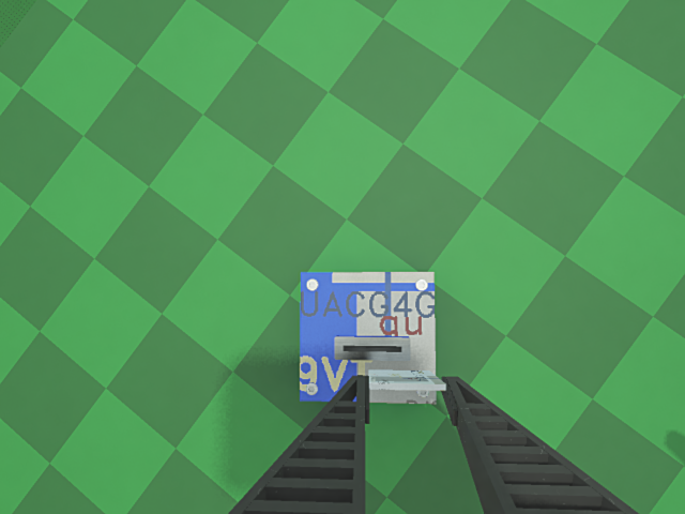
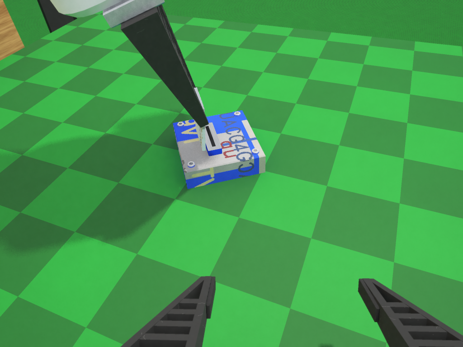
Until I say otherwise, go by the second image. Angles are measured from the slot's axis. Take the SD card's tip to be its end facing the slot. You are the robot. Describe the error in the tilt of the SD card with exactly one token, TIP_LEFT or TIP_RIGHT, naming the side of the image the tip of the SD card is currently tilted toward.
TIP_LEFT
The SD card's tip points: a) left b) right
a
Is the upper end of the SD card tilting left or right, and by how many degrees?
Right, 4 degrees
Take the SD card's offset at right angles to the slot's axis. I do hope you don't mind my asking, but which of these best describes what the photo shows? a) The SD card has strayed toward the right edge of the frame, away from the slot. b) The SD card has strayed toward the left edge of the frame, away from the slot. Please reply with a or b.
b
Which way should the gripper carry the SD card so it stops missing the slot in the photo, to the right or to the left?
It should carry it to the right.
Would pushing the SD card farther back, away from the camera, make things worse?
No
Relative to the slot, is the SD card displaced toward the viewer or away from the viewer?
Toward the viewer
